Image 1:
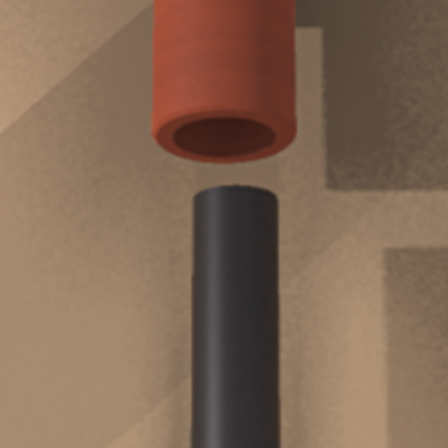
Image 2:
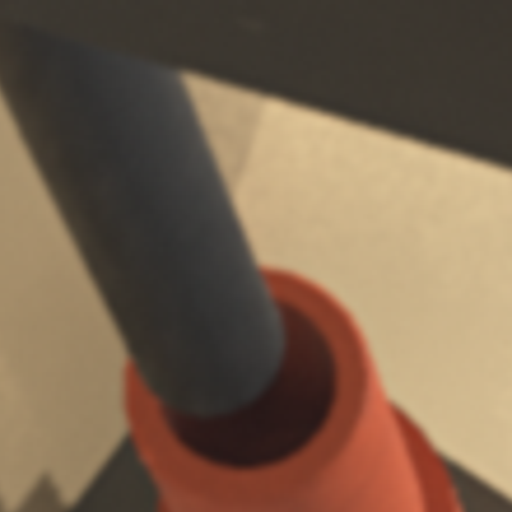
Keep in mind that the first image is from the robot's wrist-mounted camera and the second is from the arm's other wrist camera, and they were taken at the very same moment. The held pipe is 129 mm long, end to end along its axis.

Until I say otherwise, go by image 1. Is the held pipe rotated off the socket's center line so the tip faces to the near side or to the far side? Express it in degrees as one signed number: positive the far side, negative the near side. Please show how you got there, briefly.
Tip at (235, 200)
20 mm back along its center line: (235, 391)
If it were straight, that would be at (236, 391)
The difference has a component of 0.2 px to the far side
At about 2.34 px/mm, that's 0.2 / 2.34 = 0.1 mm
Its back end leans asin(0.1 / 20) = 0° that way
Answer: 0
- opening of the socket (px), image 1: (224, 138)
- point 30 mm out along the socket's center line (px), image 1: (224, 423)
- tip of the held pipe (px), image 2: (207, 341)
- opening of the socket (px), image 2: (245, 380)
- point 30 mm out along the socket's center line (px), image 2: (136, 129)
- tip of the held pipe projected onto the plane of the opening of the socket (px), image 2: (229, 391)
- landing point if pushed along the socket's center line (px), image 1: (235, 139)
